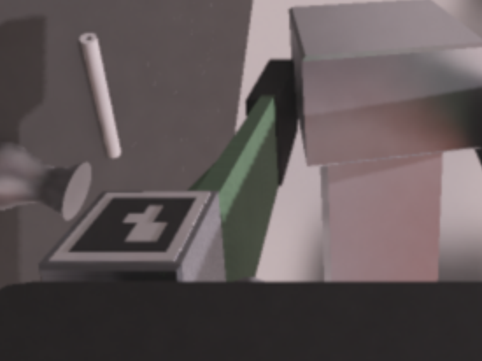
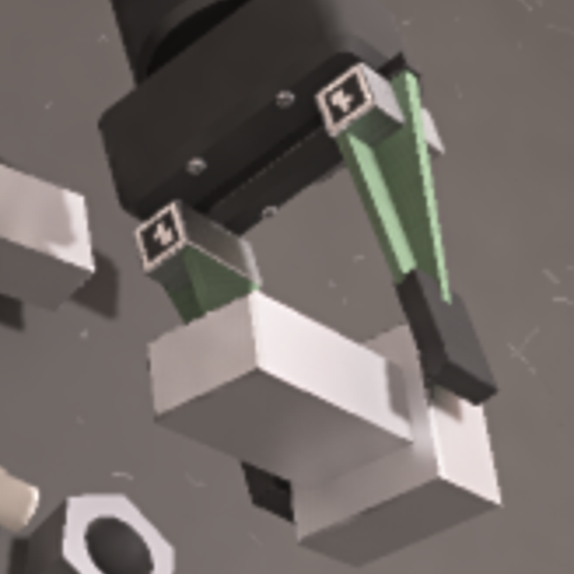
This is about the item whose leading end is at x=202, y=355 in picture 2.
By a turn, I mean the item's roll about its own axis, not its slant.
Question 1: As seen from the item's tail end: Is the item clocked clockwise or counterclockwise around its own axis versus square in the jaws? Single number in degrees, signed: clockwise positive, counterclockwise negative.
-12

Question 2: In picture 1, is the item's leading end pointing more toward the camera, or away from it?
away
